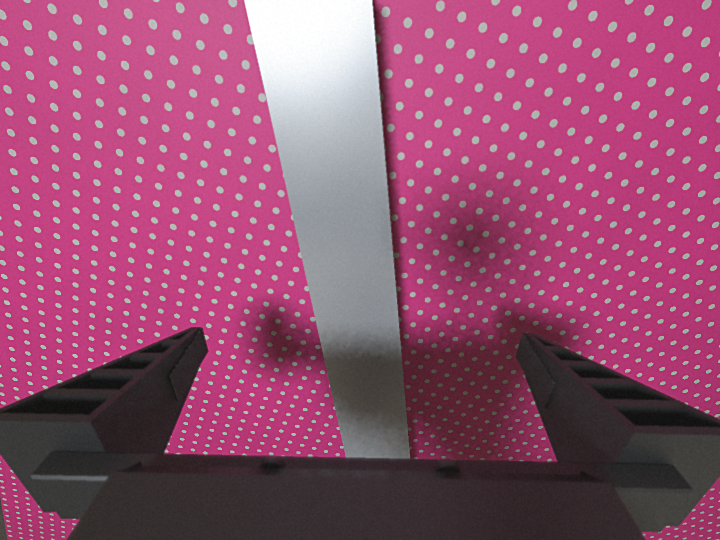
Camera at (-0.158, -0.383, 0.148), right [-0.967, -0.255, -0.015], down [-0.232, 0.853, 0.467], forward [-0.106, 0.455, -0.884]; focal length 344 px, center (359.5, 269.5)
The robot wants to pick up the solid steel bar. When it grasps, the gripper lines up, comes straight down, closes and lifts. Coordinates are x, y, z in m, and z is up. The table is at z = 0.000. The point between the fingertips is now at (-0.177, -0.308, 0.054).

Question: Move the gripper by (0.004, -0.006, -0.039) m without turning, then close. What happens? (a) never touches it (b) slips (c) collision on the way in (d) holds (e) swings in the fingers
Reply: e
